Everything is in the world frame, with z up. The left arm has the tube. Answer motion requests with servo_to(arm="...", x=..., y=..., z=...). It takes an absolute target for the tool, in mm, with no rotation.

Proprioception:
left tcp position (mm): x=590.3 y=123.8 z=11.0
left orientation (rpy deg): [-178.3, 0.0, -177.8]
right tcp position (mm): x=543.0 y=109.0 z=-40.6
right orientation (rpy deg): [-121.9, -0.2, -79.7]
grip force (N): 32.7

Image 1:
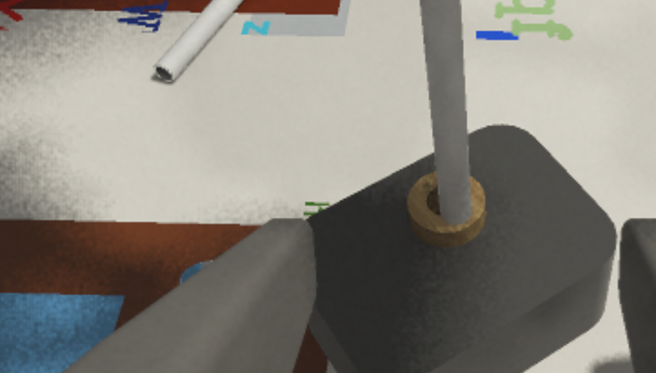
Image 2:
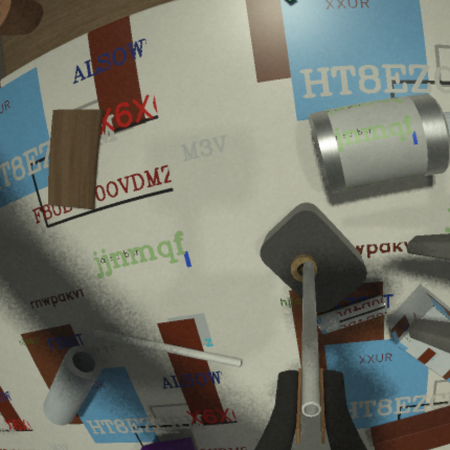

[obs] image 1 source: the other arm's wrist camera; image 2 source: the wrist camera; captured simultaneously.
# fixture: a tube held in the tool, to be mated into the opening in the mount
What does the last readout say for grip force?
32.7 N
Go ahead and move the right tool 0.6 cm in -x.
servo_to(arm="right", x=537.0, y=109.0, z=-40.6)
